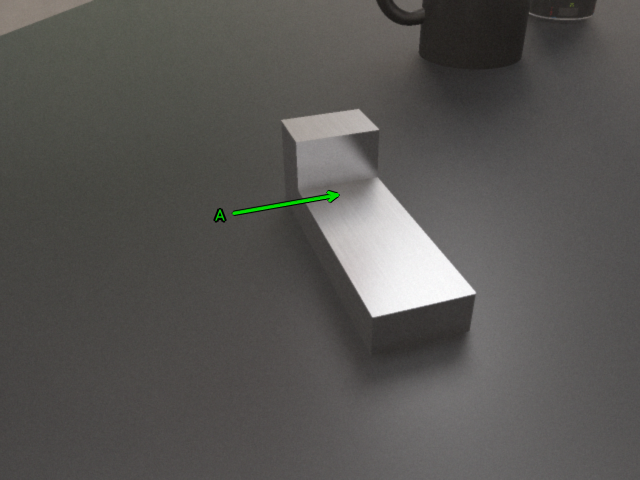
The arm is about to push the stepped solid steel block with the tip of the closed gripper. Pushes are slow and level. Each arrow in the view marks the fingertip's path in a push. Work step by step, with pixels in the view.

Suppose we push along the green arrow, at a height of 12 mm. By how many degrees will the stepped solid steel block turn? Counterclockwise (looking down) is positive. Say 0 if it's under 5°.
Center of mass: (355, 215)
Path: (233, 213) to (336, 195)
Looking along the push, its line passes 17 mm left of the center of mass.
Pushing on the left turns it clockwise.
Answer: -23
